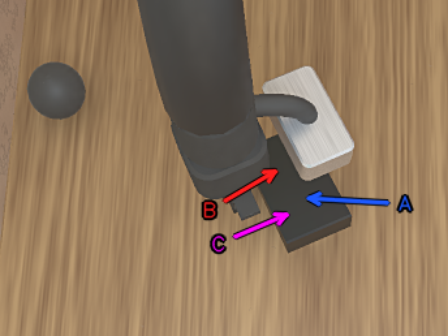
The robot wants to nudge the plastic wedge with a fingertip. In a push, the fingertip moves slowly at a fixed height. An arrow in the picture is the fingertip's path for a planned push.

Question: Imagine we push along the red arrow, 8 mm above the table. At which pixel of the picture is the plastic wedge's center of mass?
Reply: (301, 197)

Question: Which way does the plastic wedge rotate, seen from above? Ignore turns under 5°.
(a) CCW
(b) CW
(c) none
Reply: b
